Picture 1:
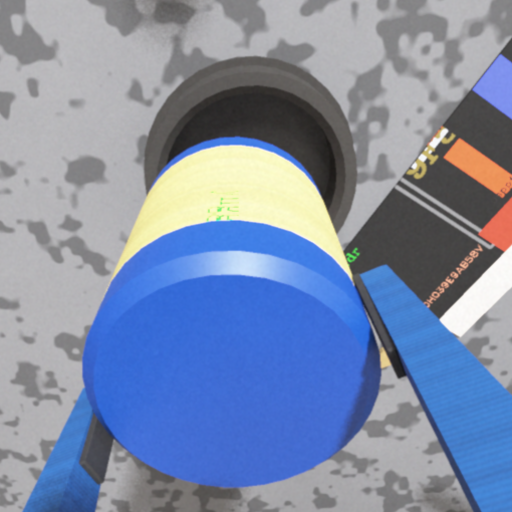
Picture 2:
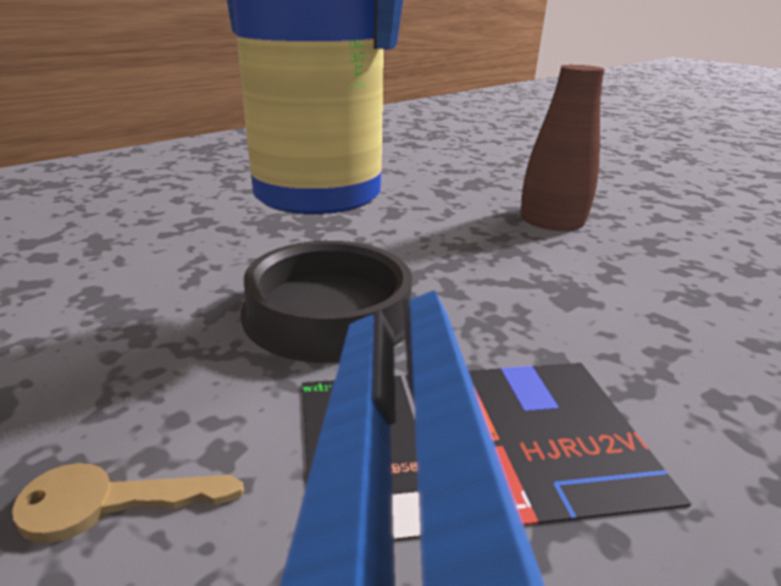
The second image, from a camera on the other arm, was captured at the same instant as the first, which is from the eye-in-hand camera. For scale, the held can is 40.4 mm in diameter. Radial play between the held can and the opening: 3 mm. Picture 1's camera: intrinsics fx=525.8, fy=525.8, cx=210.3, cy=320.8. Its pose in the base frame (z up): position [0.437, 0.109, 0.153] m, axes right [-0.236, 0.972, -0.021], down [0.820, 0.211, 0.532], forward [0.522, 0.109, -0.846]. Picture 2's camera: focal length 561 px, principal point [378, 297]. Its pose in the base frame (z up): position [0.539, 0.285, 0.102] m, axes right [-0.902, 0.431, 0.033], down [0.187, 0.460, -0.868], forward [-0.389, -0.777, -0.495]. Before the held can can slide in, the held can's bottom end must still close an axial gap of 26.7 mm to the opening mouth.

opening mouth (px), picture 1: [250, 187]
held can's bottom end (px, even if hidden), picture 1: [233, 227]
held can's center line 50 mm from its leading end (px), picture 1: [230, 361]
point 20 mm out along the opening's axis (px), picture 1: [254, 214]
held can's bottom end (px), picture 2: [317, 194]
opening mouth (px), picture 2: [328, 274]
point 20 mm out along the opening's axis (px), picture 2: [328, 218]
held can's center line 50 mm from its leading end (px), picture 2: [310, 19]
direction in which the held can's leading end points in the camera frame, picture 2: [-0.01, 0.87, 0.48]
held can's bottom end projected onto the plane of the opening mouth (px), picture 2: [319, 269]
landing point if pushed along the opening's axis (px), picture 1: [231, 189]
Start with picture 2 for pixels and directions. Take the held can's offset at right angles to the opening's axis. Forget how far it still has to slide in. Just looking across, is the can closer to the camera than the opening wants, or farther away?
farther away
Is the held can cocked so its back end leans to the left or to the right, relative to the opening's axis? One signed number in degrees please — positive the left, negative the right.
1.2
